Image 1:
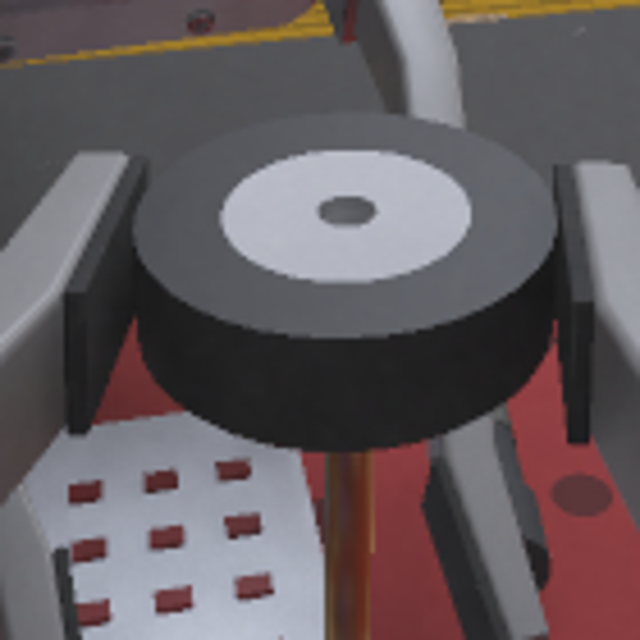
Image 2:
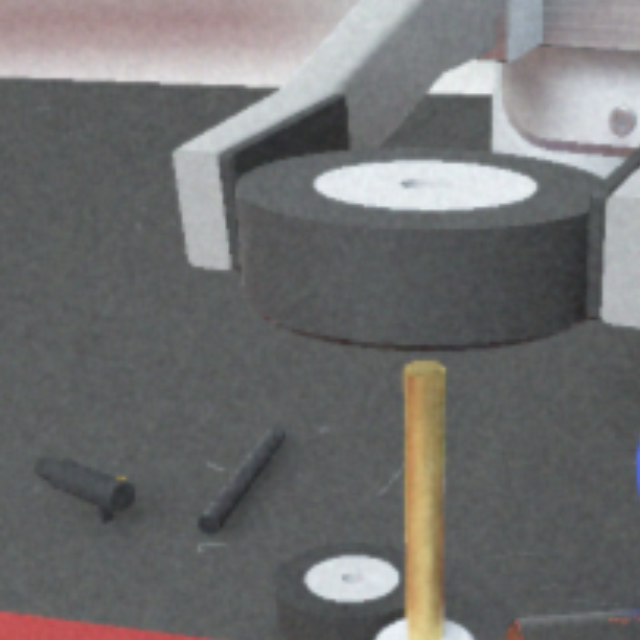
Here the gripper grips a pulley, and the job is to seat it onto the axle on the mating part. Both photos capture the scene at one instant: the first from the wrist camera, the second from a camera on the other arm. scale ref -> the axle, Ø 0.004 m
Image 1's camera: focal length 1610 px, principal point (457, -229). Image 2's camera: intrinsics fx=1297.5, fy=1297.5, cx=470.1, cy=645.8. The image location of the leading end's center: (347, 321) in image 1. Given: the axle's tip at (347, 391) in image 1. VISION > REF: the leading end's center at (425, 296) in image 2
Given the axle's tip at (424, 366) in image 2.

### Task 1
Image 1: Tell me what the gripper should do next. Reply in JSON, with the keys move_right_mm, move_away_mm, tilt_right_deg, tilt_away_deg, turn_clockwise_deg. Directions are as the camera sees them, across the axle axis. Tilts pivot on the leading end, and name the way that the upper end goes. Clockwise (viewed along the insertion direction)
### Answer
{"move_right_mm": 0.1, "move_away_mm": 0.1, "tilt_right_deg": 0, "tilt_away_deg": 0, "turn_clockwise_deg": 0}
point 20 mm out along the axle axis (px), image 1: (348, 172)
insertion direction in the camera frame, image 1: [-0.02, 0.97, 0.26]
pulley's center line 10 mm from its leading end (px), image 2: (425, 184)
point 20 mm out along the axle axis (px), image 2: (424, 145)
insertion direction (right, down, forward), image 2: [-0.02, 0.85, 0.52]
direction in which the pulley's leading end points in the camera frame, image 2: [-0.02, 0.86, 0.52]
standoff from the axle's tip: 0.67 cm
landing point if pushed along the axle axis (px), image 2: (425, 365)
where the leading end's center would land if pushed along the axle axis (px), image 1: (347, 392)
